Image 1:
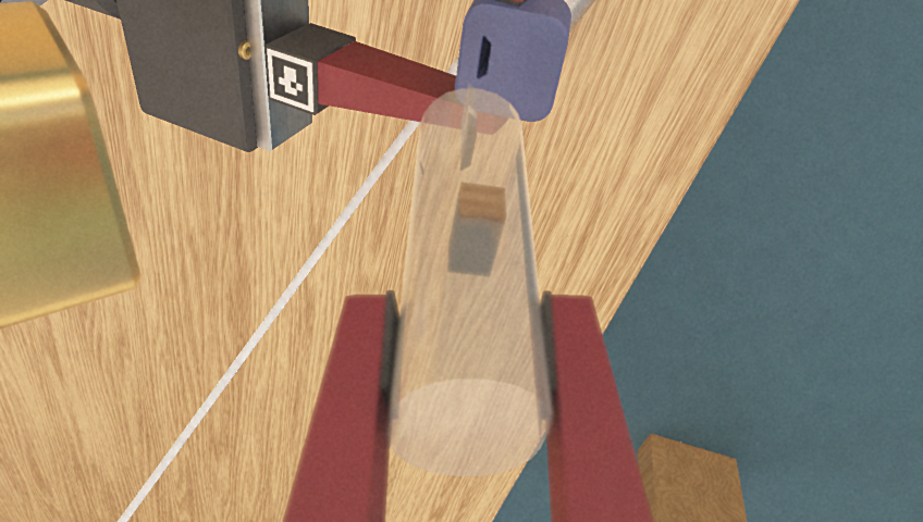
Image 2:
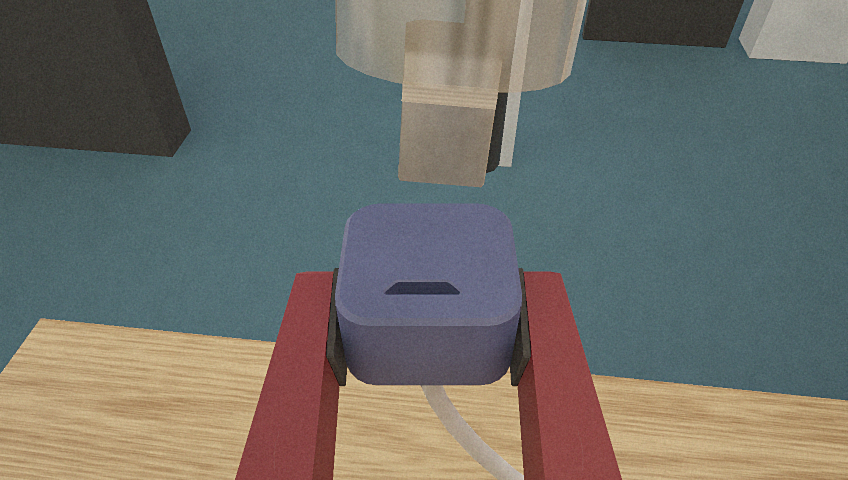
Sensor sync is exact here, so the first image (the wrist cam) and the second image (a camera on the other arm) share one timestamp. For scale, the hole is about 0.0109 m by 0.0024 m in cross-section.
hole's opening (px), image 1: [484, 58]
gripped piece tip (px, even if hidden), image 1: [469, 103]
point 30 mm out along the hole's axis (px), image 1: [462, 113]
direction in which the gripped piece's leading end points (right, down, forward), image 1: [0.00, -0.71, 0.70]
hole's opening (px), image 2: [422, 287]
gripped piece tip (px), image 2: [440, 180]
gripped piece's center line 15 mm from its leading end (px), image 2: [453, 56]
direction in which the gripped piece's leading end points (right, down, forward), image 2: [-0.08, 0.81, 0.58]
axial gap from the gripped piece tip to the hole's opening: 20.0 mm
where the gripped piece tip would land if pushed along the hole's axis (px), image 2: [438, 287]
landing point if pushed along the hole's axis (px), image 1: [482, 68]
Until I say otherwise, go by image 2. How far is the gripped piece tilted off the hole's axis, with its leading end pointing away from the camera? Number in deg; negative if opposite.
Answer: -10
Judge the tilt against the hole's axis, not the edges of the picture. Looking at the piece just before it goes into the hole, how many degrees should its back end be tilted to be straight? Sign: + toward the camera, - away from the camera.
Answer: +10°
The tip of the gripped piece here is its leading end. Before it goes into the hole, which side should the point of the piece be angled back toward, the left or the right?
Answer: It should be angled back toward the right.
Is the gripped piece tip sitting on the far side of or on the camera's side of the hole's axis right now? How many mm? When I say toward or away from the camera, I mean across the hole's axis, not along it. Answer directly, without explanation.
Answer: 0.0 mm
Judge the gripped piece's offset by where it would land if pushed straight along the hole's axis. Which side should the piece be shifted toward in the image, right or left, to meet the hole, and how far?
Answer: Left, 2.4 mm
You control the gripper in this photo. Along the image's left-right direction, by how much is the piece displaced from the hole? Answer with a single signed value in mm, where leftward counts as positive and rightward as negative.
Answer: -2.4 mm
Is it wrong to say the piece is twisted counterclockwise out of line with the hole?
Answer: Yes
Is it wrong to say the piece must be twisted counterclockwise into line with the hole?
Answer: No
